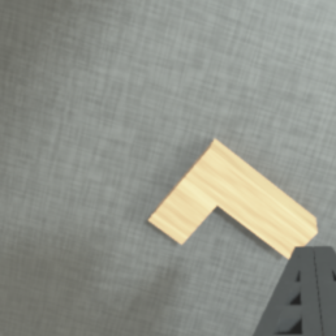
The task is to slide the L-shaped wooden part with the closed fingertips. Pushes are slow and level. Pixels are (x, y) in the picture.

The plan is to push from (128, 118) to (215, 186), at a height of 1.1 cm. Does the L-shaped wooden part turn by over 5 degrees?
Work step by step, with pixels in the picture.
In the picture, it goes mostly right.
The center of mass is at (232, 201).
The push's line passes through the center of mass.
Pushing right, through the center of mass, slides it with almost no turn.
Answer: No.
